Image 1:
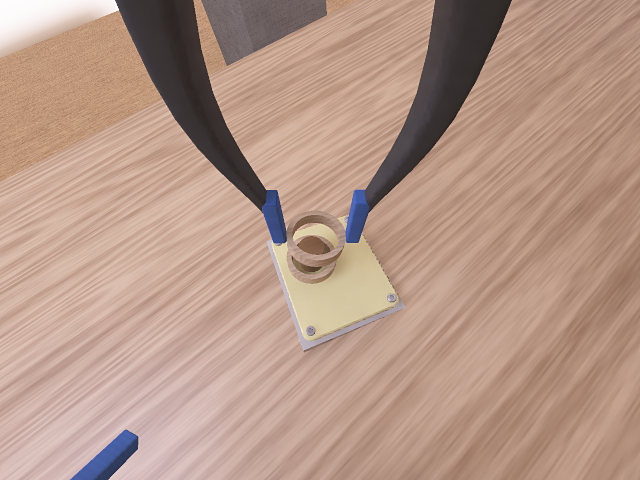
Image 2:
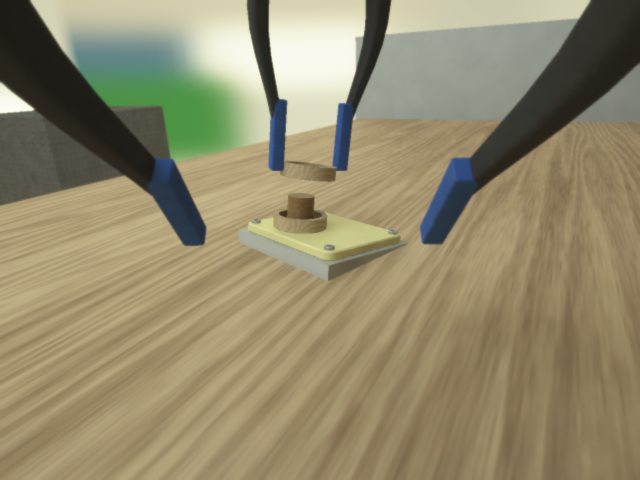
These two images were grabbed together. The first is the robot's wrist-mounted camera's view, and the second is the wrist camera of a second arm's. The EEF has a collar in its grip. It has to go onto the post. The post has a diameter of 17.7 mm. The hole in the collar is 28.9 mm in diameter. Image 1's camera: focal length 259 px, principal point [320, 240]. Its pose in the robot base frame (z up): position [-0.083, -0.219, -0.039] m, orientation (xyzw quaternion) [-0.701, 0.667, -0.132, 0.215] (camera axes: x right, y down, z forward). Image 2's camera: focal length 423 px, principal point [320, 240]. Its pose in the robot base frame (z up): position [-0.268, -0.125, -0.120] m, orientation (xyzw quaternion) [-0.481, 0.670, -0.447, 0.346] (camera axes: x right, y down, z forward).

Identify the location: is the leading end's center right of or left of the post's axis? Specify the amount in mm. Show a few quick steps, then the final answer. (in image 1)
Leading end at [315, 241], post at [311, 247]
Gap along the axis ≈ 12.2 mm
Pushed straight on, it lands at [315, 250]
Its miss has a component of 4.1 px right
Scale that way ≈ 1.49 px/mm
Offset = 4.1 / 1.49 = 2.8 mm
=> Right, 2.8 mm

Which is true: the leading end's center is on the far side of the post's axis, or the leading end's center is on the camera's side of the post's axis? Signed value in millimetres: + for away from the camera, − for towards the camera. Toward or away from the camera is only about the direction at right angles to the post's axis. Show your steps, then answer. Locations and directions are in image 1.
Image 1: leading end at [315, 241], post at [311, 247]
Image 2: leading end at [307, 177], post at [301, 195]
Let g be the gap along the axis, d the offset away from image 1's camera, and s the offset to the right in image 1
s ≈ 2.7 mm
In image 1 it looks 3.5 mm out along the axis: 0.49 g + 0.87 d - 0.01 s = 3.5
In image 2 it looks 11.7 mm out along the axis: 0.98 g + 0.17 d + 0.07 s = 11.7
Solving: g = 12.2 mm, d = -2.8 mm
=> -2.8

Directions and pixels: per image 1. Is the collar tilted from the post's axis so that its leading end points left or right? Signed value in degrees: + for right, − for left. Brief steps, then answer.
Leading end at [315, 241]
10 mm back along its center line: [316, 232]
If it were straight, that would be at [315, 232]
The difference has a component of 1.4 px right
At about 1.68 px/mm, that's 1.4 / 1.68 = 0.8 mm
Its tail end leans asin(0.8 / 10) = 5° that way, so its leading end points left
=> -5

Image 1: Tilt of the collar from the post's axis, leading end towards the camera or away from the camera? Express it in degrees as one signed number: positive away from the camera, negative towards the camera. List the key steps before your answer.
Leading end at [315, 241]
10 mm back along its center line: [316, 232]
If it were straight, that would be at [315, 232]
The difference has a component of 0.3 px away from the camera
At about 1.41 px/mm, that's 0.3 / 1.41 = 0.2 mm
Its tail end leans asin(0.2 / 10) = 1° that way, so its leading end points towards the camera
=> -1
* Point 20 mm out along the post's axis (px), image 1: [310, 230]
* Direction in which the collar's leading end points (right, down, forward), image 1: [-0.09, 0.54, 0.84]
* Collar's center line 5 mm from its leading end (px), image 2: [308, 169]
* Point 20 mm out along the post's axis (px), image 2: [302, 164]
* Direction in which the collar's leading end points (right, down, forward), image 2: [-0.12, 0.97, 0.23]
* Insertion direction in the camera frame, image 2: [-0.05, 0.96, 0.28]
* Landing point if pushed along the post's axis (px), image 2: [306, 196]

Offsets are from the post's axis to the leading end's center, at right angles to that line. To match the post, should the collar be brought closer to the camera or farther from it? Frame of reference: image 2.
Farther

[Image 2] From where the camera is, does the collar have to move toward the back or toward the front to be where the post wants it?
back
